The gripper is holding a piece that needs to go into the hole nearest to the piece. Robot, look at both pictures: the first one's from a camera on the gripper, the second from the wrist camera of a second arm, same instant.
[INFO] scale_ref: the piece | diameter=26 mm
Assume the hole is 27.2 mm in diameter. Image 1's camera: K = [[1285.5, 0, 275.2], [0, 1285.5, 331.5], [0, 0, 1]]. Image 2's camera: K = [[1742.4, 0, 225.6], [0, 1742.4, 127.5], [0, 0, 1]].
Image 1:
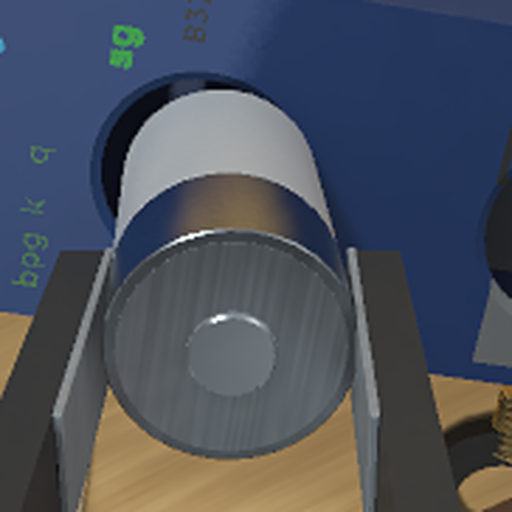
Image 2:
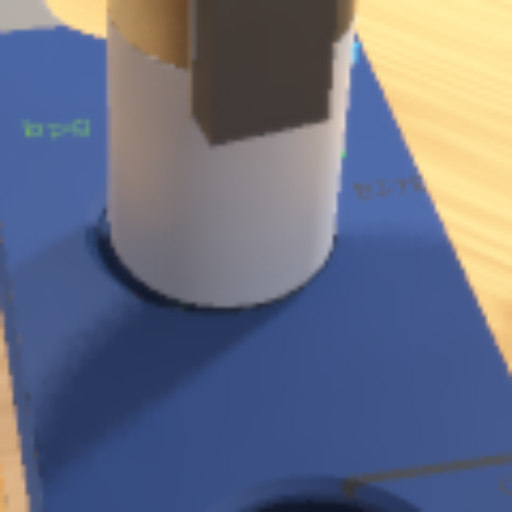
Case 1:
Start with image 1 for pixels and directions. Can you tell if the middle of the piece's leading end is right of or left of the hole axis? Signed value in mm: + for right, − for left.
2.9
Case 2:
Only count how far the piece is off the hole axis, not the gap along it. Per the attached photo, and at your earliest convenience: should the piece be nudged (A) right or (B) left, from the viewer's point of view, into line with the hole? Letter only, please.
B
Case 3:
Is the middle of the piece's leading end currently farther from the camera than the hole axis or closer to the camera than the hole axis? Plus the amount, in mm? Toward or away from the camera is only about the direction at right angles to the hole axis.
0.7 mm closer
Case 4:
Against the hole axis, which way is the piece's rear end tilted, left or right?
Right
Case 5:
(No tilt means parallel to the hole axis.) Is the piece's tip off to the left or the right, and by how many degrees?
The left, 4°
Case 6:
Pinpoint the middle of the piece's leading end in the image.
(220, 183)
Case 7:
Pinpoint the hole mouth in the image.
(199, 179)
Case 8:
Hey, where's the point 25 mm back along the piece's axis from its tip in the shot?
(225, 254)
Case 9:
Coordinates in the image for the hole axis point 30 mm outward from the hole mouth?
(185, 263)
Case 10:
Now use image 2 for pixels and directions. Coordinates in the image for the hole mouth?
(210, 226)
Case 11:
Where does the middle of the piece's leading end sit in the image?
(222, 226)
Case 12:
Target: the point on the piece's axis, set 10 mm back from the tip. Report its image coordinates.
(224, 163)
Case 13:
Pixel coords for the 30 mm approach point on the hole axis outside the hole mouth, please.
(214, 15)
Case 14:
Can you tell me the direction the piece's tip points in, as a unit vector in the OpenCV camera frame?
[-0.03, 0.75, 0.66]
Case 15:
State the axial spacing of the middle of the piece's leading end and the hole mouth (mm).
2.3
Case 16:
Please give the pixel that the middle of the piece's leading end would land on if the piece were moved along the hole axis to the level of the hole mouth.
(221, 241)
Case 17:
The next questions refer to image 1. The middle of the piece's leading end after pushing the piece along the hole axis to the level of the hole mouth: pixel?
(220, 177)
